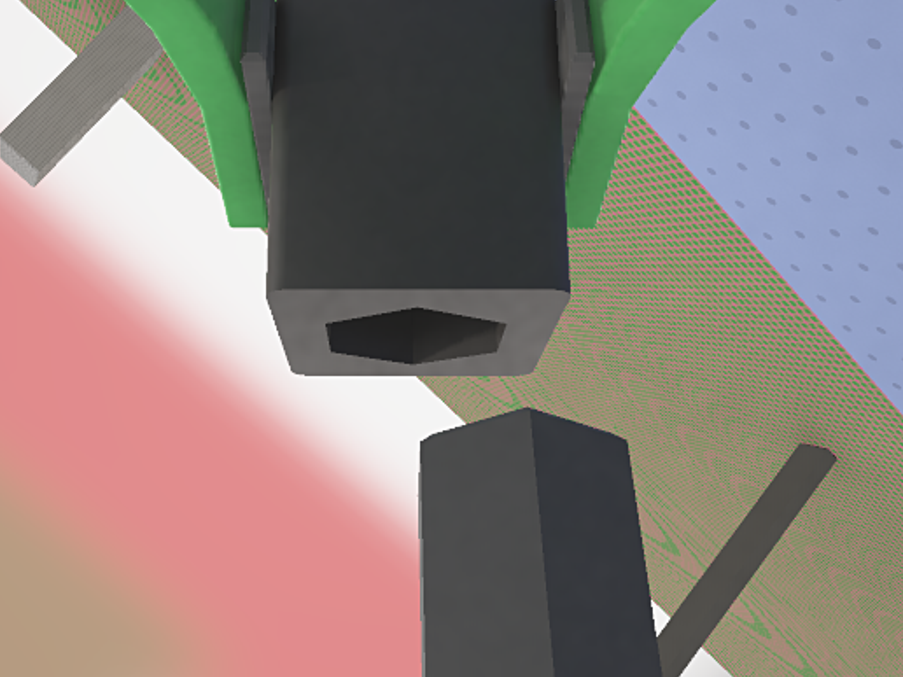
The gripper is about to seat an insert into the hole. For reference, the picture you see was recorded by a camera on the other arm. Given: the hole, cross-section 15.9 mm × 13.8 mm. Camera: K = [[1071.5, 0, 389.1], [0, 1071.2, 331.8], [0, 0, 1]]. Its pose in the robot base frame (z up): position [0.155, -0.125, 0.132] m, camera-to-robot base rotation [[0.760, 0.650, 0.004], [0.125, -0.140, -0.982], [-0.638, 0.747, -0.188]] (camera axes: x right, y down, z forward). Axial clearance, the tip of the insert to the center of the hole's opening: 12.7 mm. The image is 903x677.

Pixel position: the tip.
[517, 457]

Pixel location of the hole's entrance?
[414, 338]

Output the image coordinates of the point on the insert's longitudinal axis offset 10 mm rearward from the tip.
[530, 619]

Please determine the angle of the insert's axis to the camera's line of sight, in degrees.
62.1

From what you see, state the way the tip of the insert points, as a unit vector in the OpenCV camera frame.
[0.00, -0.82, 0.57]

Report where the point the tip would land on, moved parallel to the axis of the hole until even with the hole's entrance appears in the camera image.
[510, 259]

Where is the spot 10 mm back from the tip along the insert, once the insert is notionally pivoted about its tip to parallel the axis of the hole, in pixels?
[523, 630]

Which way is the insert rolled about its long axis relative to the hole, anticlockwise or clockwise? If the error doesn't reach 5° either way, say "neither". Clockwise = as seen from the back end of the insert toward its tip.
neither

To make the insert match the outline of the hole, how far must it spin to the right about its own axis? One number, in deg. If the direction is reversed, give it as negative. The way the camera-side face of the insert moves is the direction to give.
0.2

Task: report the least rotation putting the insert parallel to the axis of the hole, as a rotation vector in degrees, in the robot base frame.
[14, 2, -11]

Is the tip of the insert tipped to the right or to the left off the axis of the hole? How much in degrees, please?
1.4° left

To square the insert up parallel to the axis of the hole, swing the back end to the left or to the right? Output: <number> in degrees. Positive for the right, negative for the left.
-1.4

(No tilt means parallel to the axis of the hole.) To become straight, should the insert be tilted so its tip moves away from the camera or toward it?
It should be tilted so its tip moves toward the camera.

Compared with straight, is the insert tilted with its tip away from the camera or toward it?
It's tilted with its tip away from the camera.

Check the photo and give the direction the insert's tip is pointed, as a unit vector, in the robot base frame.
[-0.53, -0.45, -0.72]

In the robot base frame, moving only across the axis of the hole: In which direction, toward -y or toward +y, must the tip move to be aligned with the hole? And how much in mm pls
18 mm -y

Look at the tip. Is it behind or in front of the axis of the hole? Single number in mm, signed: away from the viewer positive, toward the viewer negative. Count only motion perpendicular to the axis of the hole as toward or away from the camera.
-17

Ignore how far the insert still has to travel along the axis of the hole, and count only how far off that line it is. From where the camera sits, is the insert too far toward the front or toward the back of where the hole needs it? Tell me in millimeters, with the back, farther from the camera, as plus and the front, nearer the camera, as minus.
-17 mm
